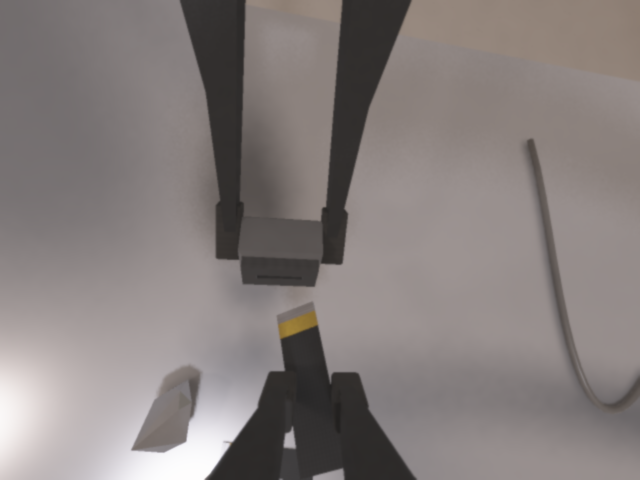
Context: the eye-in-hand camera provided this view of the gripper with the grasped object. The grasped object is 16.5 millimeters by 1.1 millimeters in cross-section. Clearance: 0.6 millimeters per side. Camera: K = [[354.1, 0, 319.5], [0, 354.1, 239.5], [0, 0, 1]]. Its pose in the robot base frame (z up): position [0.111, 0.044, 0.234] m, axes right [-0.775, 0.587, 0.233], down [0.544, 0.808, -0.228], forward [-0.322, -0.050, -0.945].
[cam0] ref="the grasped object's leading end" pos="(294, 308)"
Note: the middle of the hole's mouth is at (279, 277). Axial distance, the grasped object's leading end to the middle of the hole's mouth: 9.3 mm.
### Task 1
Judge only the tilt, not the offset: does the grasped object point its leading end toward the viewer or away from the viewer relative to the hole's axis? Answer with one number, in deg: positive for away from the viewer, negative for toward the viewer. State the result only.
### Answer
+3
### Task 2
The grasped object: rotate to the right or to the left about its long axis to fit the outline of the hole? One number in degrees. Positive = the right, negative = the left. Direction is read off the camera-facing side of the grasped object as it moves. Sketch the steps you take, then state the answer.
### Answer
Across its leading end, its midline runs from (277, 315) to (312, 301)
Matched to the hole, that would run from (274, 311) to (314, 306)
So it's rolled about 32° to the left
Final answer: +32
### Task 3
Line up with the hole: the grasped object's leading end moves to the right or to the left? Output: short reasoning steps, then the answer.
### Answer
Leading end at (294, 308), hole at (279, 277)
Gap along the axis ≈ 9.3 mm
Pushed straight in, it lands at (295, 287)
Its miss has a component of 16.0 px to the right
Scale that way ≈ 2.47 px/mm
Offset = 16.0 / 2.47 = 6.5 mm
Final answer: left
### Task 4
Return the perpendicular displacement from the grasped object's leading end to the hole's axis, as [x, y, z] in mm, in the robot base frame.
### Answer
[4.2, -6.9, 7.0]
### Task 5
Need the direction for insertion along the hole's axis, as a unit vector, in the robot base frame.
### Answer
[-0.62, -0.72, -0.32]
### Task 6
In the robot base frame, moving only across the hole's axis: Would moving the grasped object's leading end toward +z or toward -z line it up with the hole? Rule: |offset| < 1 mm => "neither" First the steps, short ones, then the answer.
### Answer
Move to the right ≈ -6.5 mm, along [-0.78, 0.61, 0.14]
Move away from the viewer ≈ -8.5 mm, along [0.10, 0.34, -0.93]
z: -6.5 × 0.14 + -8.5 × -0.93 = 7.0 mm
Final answer: +z
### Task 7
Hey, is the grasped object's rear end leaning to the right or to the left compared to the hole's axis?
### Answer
right
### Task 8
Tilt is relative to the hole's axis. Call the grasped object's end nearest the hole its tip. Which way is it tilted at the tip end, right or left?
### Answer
left
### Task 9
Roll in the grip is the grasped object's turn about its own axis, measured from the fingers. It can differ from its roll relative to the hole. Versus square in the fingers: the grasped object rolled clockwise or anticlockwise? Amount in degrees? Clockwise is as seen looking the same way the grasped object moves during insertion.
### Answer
26° anticlockwise
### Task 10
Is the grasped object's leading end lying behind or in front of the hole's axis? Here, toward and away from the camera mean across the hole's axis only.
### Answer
behind
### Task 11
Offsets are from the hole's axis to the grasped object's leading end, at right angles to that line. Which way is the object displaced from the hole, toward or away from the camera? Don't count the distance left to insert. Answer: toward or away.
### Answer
away
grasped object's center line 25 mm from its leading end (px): (305, 371)
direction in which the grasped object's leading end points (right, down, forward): [-0.20, -0.80, 0.56]
